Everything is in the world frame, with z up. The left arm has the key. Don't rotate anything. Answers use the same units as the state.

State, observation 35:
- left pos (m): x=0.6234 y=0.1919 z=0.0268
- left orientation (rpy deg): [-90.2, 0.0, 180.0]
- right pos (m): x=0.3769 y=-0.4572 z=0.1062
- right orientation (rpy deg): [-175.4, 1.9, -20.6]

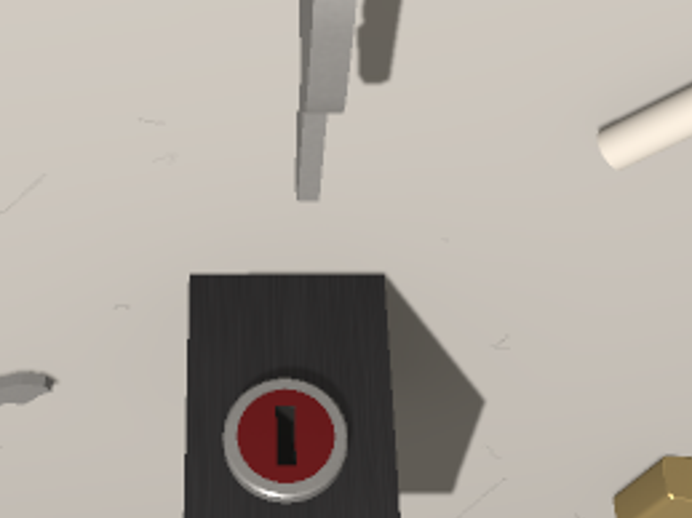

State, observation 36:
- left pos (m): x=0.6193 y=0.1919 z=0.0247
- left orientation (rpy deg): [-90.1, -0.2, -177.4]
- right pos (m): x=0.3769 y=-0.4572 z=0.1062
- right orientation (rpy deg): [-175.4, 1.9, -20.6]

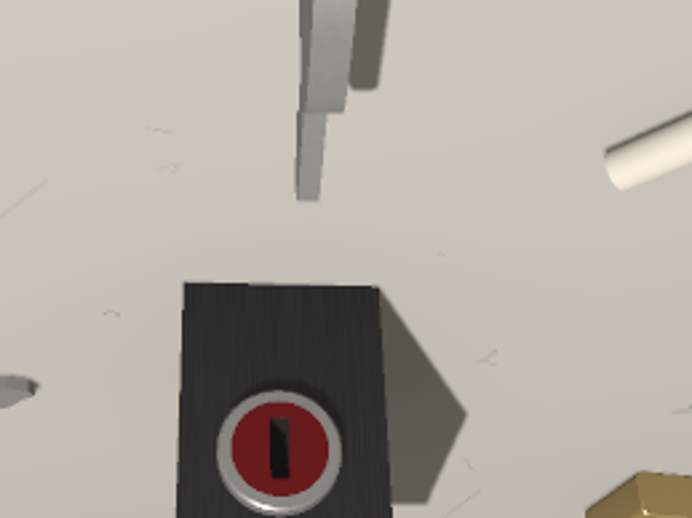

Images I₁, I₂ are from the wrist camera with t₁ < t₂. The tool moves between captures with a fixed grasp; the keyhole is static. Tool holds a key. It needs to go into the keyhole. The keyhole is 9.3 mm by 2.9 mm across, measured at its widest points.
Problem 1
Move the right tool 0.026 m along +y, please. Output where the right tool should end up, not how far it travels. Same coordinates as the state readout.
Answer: x=0.3769 y=-0.4312 z=0.1062
